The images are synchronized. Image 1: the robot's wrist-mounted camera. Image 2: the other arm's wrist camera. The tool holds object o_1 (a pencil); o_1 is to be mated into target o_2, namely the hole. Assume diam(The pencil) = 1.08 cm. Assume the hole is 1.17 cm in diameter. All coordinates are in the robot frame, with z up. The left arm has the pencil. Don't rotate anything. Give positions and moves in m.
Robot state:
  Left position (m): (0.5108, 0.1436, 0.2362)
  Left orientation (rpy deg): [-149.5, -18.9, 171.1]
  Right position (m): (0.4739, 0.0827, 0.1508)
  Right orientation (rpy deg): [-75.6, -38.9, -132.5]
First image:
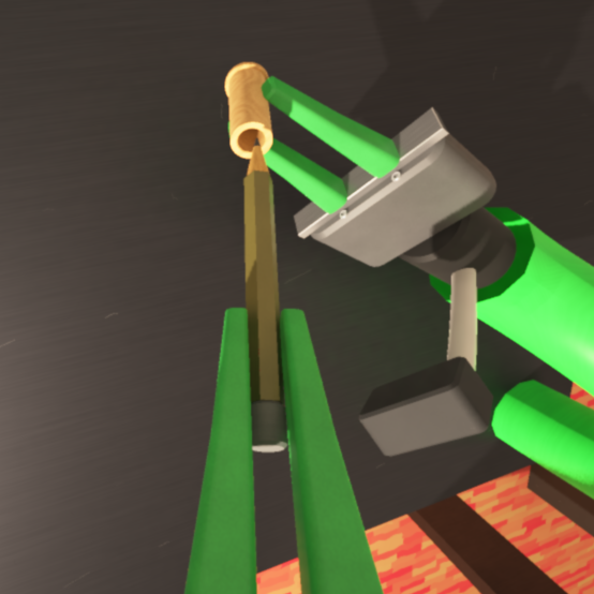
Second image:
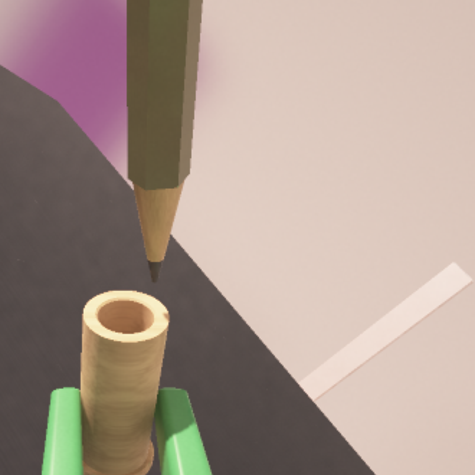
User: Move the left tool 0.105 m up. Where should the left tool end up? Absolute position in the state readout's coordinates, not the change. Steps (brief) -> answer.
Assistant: Now at (0.5108, 0.1436, 0.2362)
Move by (0.0000, 0.0000, 0.1050)
x: 0.5108 + 0.0000 = 0.5108
y: 0.1436 + 0.0000 = 0.1436
z: 0.2362 + 0.1050 = 0.3412
Answer: (0.5108, 0.1436, 0.3412)
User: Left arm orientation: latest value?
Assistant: [-149.5, -18.9, 171.1]
